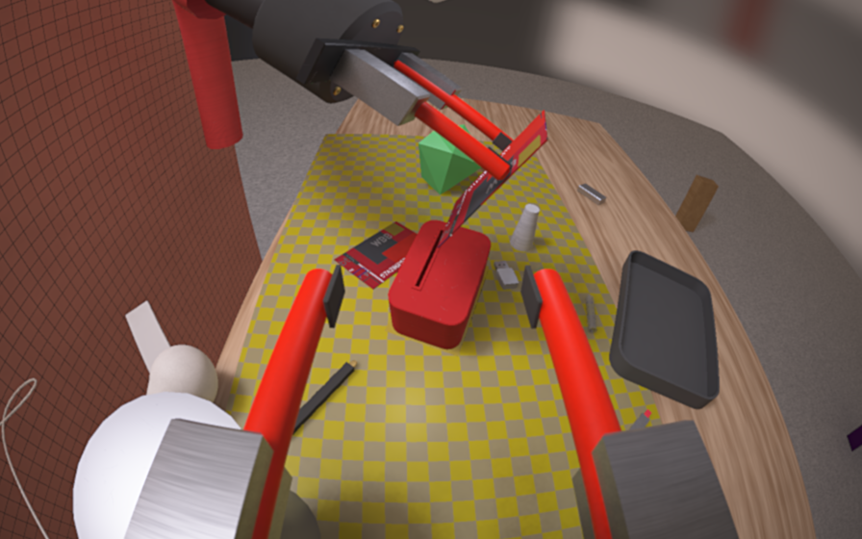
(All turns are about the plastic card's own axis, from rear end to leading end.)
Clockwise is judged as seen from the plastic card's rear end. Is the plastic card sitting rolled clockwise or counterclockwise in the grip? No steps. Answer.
Counterclockwise

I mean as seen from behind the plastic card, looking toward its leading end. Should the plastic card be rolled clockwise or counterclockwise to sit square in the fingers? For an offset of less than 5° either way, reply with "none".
Clockwise

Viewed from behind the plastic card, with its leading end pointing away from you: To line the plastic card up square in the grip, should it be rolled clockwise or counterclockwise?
Clockwise

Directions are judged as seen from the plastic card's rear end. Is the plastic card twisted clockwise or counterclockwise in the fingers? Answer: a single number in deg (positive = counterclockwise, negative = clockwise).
7
